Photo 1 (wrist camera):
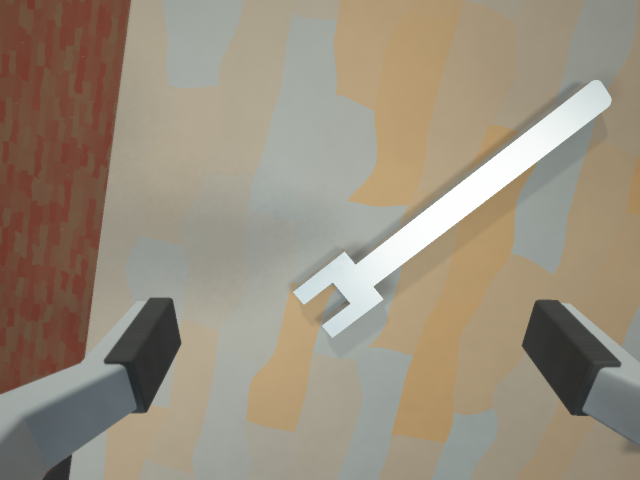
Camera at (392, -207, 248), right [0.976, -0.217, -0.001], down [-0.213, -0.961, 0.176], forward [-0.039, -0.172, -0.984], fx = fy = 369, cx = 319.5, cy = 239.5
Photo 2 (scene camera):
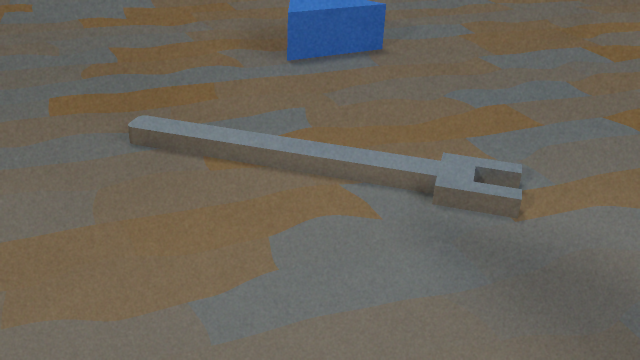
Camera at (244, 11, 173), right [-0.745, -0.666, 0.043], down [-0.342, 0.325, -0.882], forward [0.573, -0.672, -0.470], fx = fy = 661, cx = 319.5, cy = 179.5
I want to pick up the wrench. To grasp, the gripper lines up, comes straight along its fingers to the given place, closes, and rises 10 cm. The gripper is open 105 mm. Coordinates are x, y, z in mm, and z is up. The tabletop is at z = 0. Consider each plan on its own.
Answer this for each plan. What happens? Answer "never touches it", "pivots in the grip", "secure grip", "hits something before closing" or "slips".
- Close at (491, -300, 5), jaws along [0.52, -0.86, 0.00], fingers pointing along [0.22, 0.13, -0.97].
hits something before closing
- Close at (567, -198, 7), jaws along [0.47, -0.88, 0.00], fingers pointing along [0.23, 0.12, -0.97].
pivots in the grip
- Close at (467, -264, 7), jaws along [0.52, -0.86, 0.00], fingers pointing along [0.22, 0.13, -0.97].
secure grip
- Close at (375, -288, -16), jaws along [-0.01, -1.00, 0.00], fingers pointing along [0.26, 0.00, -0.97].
hits something before closing
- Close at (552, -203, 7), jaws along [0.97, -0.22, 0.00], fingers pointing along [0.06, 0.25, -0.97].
pivots in the grip
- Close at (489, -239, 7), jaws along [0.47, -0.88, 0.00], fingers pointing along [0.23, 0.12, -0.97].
secure grip
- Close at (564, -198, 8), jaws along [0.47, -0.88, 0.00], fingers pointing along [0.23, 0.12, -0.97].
pivots in the grip
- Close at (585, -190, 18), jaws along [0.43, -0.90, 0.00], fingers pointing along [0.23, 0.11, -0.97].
never touches it
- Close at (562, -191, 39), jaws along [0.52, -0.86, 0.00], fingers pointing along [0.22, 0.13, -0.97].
never touches it
